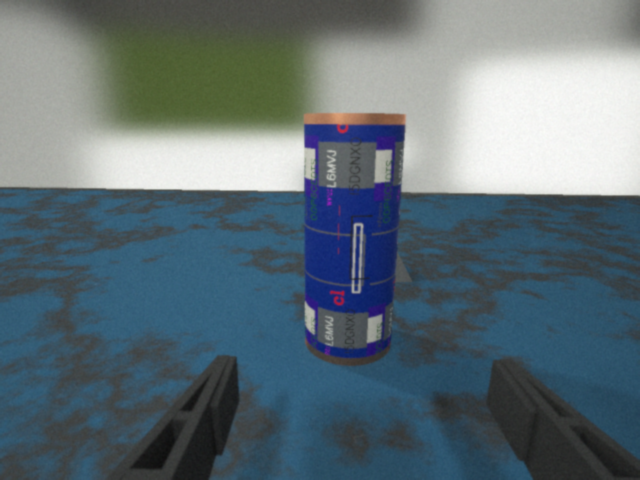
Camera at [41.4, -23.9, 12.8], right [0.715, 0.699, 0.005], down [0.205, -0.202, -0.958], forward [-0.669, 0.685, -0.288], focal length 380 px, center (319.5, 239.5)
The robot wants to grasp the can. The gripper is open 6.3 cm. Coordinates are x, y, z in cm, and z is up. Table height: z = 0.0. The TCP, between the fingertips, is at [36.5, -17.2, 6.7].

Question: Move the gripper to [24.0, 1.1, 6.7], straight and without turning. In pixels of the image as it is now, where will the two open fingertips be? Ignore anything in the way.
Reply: [342, 205] and [421, 205]

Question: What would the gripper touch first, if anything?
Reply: The can

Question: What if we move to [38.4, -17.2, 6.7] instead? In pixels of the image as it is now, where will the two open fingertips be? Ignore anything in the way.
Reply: [288, 417] and [577, 421]

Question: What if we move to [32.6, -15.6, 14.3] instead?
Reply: [195, 73] and [409, 74]

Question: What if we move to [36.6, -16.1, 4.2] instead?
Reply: [277, 433] and [494, 436]
